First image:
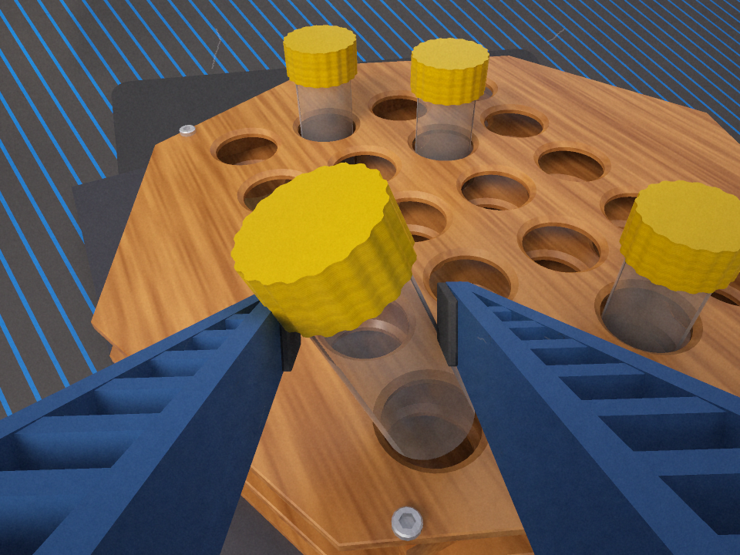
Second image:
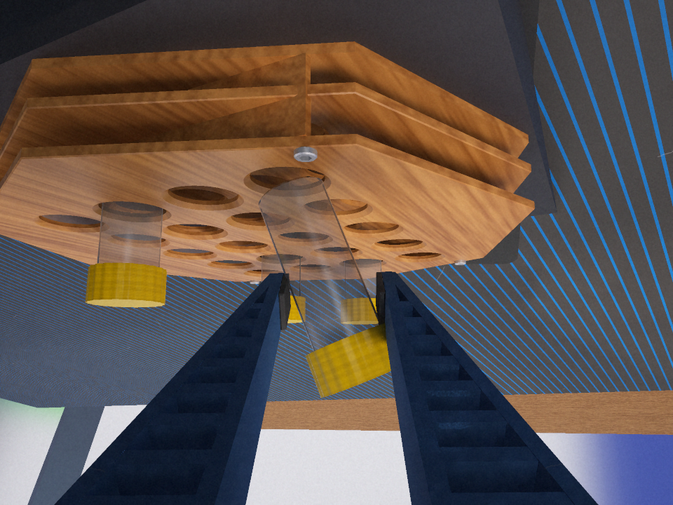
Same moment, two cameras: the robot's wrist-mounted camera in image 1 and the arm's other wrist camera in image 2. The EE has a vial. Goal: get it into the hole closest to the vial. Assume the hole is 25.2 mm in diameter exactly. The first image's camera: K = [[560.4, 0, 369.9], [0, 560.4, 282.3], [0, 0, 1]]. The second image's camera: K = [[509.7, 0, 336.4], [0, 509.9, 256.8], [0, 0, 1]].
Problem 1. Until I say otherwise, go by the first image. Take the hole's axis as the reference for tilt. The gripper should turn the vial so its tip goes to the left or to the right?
So the tip goes to the left.
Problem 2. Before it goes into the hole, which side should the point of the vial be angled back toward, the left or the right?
It should be angled back toward the left.
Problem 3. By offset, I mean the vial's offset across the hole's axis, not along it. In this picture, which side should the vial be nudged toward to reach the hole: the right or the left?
It should be nudged toward the right.
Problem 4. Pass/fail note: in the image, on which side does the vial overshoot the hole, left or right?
Left
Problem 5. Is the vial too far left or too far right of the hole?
left
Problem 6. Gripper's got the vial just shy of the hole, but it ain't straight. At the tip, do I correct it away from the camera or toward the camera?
Toward
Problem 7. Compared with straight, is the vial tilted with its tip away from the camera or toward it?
It's tilted with its tip away from the camera.
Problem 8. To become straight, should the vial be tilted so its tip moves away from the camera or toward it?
It should be tilted so its tip moves toward the camera.
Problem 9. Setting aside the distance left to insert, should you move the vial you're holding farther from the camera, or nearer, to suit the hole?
Farther
